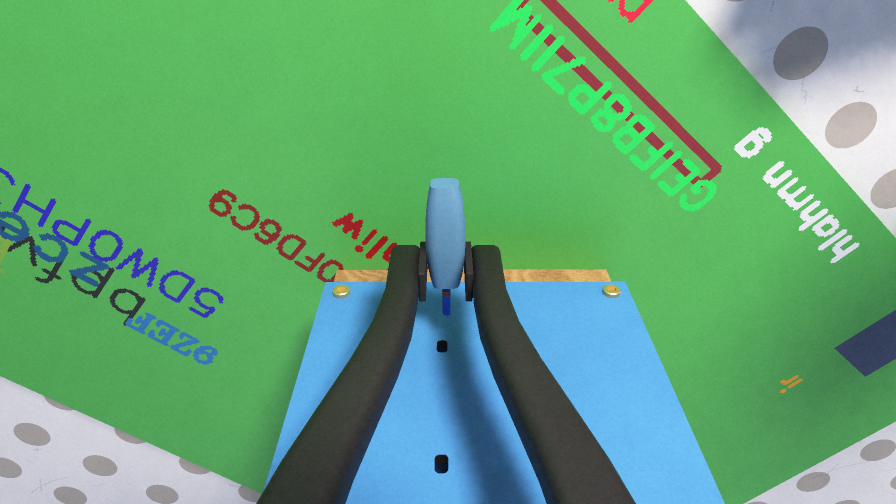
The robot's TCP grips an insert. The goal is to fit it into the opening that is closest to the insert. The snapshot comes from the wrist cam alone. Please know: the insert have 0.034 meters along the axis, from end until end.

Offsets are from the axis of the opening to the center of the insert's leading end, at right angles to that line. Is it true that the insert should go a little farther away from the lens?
No

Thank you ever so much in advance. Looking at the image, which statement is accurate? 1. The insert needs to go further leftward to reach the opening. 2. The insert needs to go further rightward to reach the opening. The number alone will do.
1

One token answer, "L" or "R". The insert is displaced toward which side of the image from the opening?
R

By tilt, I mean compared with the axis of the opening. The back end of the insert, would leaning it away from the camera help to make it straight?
No

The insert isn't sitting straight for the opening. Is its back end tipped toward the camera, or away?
Away

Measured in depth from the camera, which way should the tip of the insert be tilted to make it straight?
Away from the camera
